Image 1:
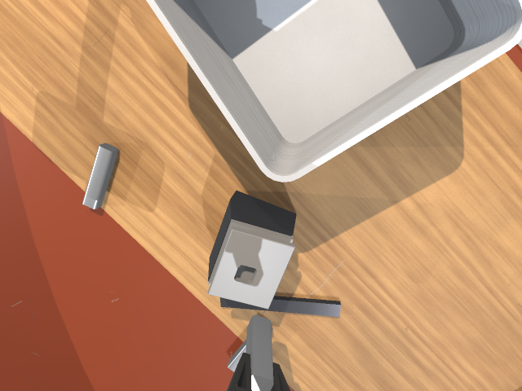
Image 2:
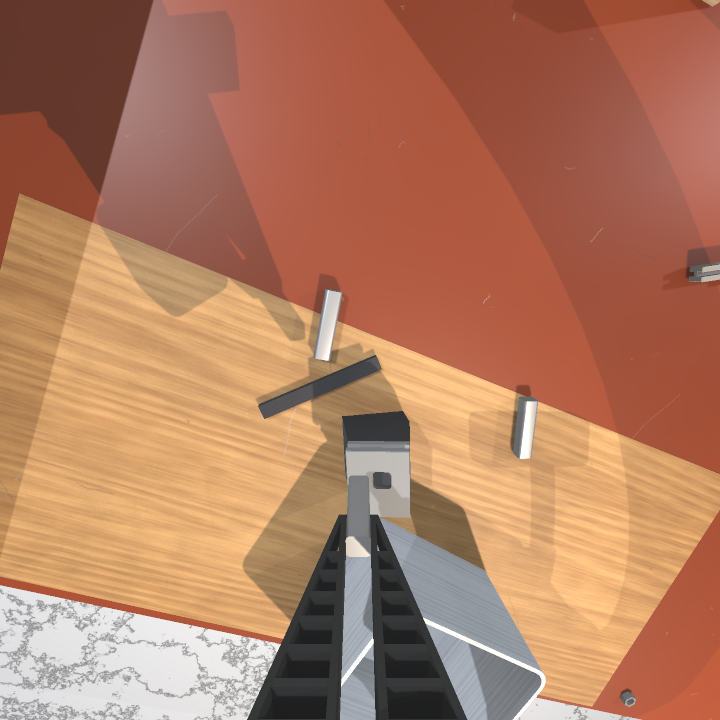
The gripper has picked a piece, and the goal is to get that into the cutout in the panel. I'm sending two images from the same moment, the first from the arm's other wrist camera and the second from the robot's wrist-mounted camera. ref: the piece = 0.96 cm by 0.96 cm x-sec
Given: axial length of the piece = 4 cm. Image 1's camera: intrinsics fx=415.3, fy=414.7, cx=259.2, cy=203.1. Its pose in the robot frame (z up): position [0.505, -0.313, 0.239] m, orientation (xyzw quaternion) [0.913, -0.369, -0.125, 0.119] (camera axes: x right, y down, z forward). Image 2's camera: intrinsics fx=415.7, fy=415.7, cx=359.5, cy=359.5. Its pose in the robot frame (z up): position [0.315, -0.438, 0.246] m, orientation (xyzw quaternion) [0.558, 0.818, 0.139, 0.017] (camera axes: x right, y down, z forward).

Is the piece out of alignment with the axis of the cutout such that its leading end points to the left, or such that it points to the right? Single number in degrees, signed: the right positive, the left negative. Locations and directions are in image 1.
4.2
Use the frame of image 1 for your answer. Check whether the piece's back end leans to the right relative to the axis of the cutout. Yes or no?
No
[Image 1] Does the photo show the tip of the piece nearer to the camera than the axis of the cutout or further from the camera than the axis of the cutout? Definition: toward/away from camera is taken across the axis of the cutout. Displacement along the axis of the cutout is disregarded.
Further
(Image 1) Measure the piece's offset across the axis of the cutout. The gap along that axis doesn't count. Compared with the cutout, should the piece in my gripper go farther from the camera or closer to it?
It should go closer to the camera.
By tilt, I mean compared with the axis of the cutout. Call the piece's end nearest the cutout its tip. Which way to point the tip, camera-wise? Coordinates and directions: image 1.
Toward the camera.
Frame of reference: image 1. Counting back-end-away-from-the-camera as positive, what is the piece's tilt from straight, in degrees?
-5.4 degrees
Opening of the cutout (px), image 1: [245, 274]
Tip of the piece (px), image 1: [258, 325]
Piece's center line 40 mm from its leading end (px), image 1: [258, 386]
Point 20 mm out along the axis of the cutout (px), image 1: [247, 298]
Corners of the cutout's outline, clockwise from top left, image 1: [239, 264], [258, 269], [251, 285], [233, 280]
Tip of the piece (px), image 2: [358, 484]
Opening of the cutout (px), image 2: [382, 480]
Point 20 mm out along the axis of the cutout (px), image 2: [379, 502]
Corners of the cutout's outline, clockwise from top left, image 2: [372, 472], [391, 472], [391, 489], [372, 488]
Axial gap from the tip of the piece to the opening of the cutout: 22.6 mm
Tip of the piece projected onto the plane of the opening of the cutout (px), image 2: [363, 461]
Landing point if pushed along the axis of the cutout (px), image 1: [255, 297]
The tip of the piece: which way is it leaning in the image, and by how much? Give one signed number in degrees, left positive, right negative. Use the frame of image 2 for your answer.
6.5°
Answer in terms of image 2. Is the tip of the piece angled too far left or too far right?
Too far left
